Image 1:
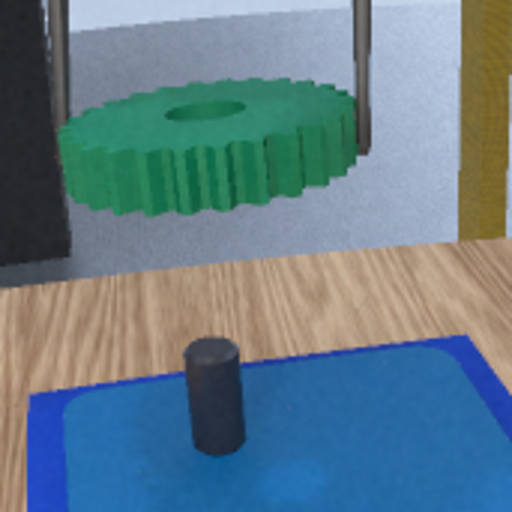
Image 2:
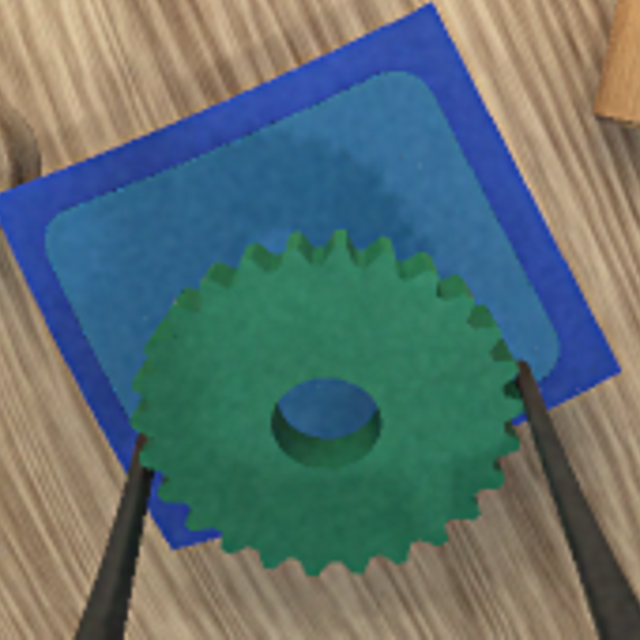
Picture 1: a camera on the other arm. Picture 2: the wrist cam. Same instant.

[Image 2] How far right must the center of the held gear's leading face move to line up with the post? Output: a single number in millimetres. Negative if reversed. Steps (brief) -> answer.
Leading end at x=327, y=395, post at x=366, y=344
Gap along the axis ≈ 44.0 mm
Pushed straight on, it lands at x=339, y=322
Its miss has a component of 28.8 px left
Scale that way ≈ 4.85 px/mm
Offset = 28.8 / 4.85 = 5.9 mm
So: 5.9
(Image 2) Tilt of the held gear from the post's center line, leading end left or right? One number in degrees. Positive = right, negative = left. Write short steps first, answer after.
Leading end at x=327, y=395
10 mm back along its center line: x=326, y=419
If it were straight, that would be at x=324, y=418
The difference has a component of 2.7 px right
At about 6.64 px/mm, that's 2.7 / 6.64 = 0.4 mm
Its rear end leans asin(0.4 / 10) = 2° that way, so its leading end points left
So: -2
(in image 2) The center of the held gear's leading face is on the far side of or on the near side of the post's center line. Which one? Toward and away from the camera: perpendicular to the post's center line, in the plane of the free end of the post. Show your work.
Image 2: leading end at x=327, y=395, post at x=366, y=344
Image 1: leading end at x=211, y=167, post at x=210, y=346
Let g be the gap along the axis, d the offset away from image 2's camera, and s the offset to the right in image 2
s ≈ -5.9 mm
In image 2 it looks 9.3 mm out along the axis: 0.32 g + 0.95 d + 0.04 s = 9.3
In image 1 it looks 36.3 mm out along the axis: 0.89 g + 0.4 d + 0.19 s = 36.3
Solving: g = 44.2 mm, d = -4.9 mm
So: near side
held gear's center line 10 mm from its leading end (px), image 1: x=206, y=120
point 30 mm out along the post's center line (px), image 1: x=199, y=221
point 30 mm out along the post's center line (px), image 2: x=363, y=394
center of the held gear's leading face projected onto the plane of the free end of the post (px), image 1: x=226, y=358
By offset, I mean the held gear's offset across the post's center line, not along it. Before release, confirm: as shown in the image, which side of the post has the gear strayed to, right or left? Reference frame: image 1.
Right
